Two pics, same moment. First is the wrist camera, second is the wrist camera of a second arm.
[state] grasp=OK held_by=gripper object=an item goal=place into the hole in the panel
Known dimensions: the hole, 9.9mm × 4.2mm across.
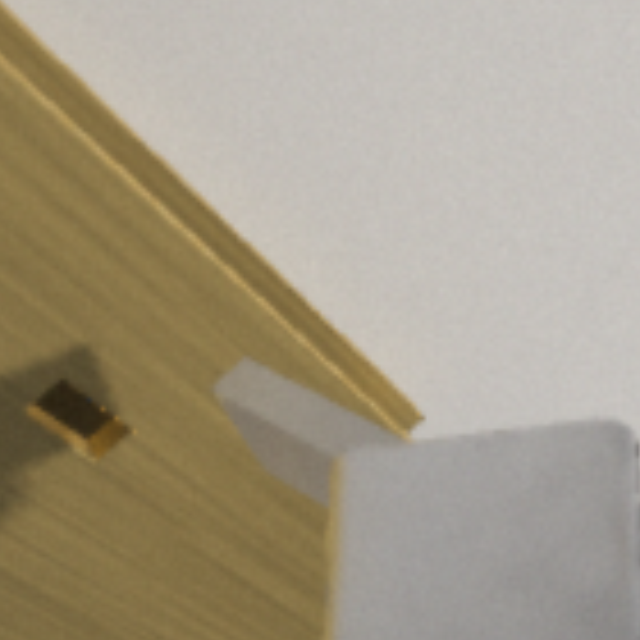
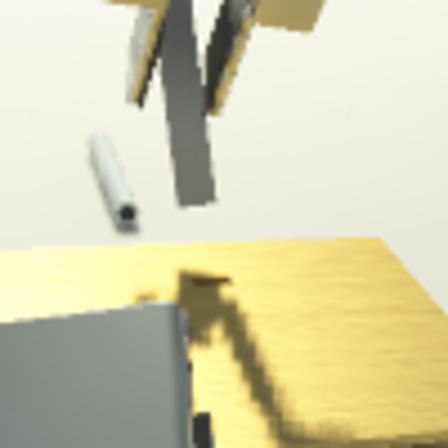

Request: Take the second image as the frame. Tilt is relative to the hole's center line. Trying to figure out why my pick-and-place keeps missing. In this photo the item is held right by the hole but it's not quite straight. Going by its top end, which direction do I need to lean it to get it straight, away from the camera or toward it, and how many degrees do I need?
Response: Toward the camera, 15.3°

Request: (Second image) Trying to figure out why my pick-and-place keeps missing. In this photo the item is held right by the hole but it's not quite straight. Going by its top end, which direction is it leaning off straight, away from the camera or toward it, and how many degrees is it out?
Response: Away from the camera, 15.3°

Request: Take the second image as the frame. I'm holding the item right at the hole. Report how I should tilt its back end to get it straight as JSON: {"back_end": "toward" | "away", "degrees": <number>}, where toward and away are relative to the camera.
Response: {"back_end": "toward", "degrees": 15.3}

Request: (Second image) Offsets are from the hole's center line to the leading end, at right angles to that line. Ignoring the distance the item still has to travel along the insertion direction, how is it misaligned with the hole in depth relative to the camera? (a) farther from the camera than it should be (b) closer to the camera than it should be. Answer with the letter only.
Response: a

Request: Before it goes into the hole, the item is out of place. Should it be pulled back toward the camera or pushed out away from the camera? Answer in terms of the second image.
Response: Pulled back

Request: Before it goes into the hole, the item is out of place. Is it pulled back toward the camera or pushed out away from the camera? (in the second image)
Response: Pushed out

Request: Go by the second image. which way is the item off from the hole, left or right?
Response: left

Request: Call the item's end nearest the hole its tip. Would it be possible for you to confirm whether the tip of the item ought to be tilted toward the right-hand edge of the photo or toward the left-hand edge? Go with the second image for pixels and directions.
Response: It ought to be tilted toward the left-hand edge.

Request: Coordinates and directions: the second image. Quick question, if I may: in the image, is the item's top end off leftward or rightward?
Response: It is off 15.9° leftward.
